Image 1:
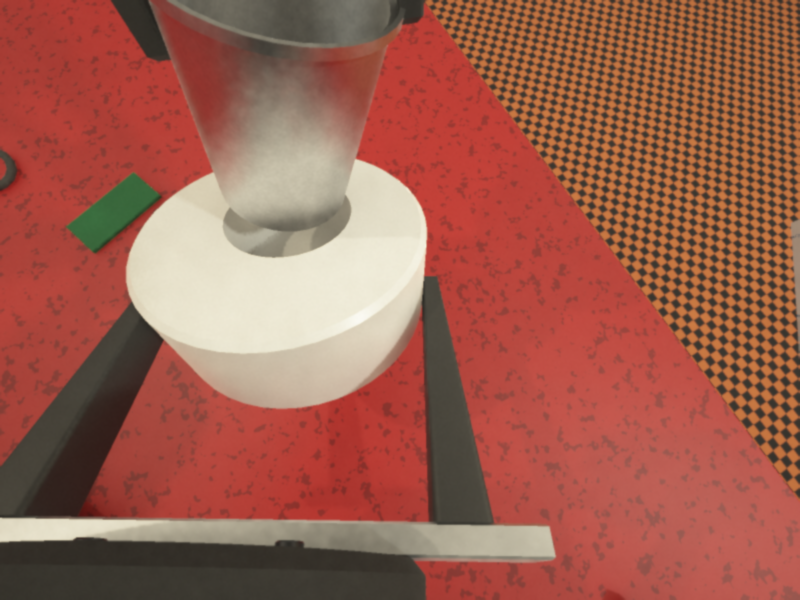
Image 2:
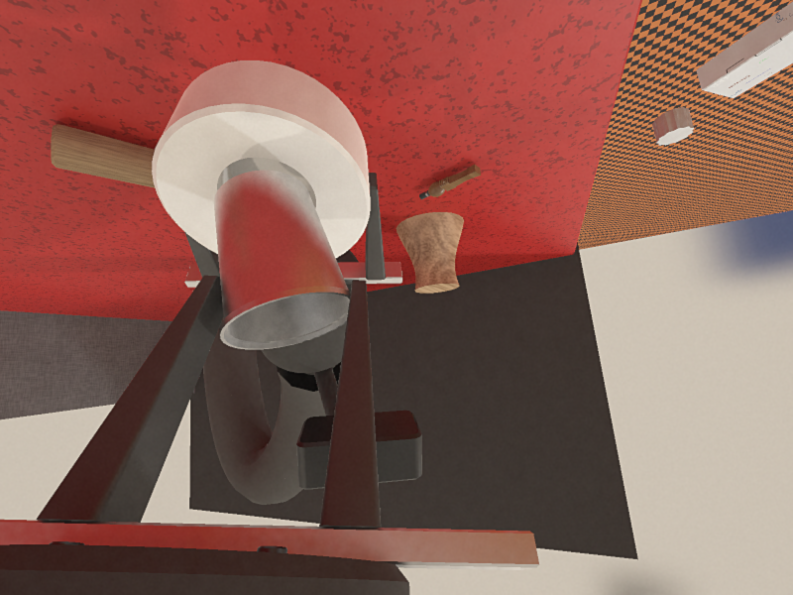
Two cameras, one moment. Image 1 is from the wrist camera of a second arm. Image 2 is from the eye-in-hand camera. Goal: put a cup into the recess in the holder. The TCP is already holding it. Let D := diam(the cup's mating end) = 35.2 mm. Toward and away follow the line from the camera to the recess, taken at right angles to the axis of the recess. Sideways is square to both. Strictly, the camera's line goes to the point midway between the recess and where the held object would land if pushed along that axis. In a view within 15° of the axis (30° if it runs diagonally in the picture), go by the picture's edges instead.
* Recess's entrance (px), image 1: (288, 213)
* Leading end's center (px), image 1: (285, 182)
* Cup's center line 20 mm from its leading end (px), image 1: (283, 123)
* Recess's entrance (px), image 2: (268, 199)
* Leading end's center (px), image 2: (264, 203)
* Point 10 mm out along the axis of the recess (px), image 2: (265, 215)
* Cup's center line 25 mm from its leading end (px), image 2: (277, 258)
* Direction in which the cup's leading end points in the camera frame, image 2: [-0.33, -0.88, 0.34]
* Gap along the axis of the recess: 8 mm
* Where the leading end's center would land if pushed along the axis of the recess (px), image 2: (266, 190)
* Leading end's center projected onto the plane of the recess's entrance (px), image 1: (291, 205)
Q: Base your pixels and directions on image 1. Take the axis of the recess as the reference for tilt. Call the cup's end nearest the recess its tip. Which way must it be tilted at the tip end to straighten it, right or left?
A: right
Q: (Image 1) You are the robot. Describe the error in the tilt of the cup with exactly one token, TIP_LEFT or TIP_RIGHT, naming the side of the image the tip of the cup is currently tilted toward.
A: TIP_LEFT
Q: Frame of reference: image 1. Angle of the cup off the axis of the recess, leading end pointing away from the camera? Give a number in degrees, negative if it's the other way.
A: 16
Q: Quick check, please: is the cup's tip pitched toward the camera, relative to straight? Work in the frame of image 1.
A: No
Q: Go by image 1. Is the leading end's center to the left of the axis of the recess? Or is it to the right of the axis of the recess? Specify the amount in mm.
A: Right, 2 mm
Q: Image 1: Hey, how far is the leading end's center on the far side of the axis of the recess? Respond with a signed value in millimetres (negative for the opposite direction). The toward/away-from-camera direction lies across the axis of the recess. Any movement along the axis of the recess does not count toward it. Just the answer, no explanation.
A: 4
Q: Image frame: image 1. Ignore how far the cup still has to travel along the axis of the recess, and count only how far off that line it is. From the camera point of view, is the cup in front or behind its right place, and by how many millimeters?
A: Behind, 4 mm
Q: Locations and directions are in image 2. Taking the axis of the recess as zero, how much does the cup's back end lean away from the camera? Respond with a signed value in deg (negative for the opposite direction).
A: 6
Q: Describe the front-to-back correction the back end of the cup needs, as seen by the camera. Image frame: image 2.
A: Leaning toward the camera
